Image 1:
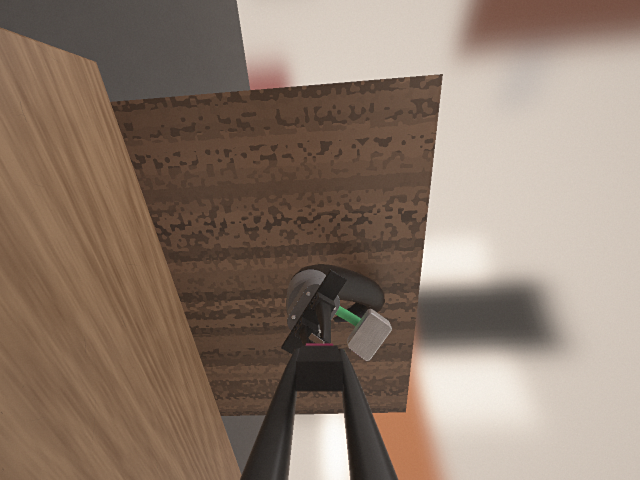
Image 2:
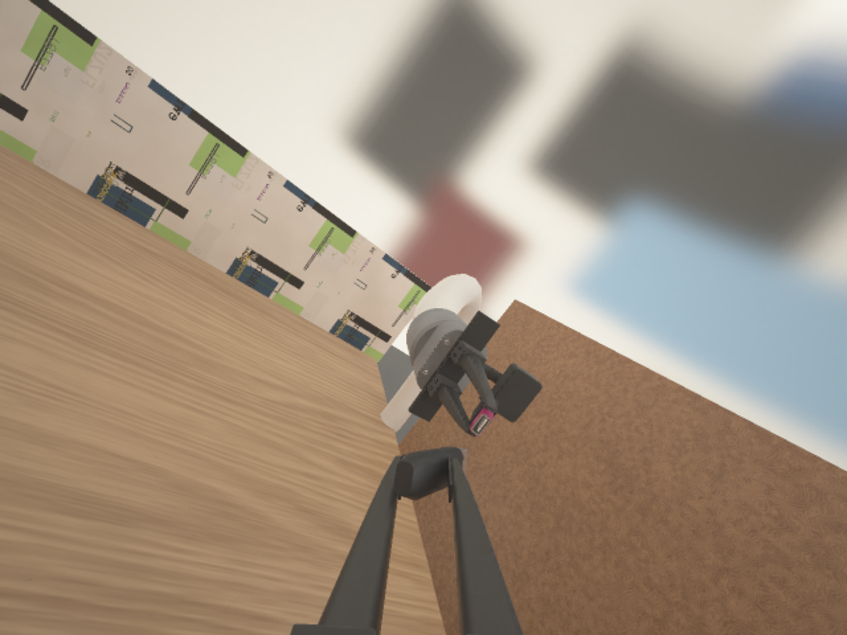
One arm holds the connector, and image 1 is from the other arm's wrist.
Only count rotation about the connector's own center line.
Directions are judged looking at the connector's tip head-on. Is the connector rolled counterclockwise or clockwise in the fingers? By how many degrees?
7° counterclockwise

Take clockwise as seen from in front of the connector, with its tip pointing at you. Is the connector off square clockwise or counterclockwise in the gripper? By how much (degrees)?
7° counterclockwise

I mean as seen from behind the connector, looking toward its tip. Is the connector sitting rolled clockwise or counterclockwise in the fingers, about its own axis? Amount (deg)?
7° clockwise
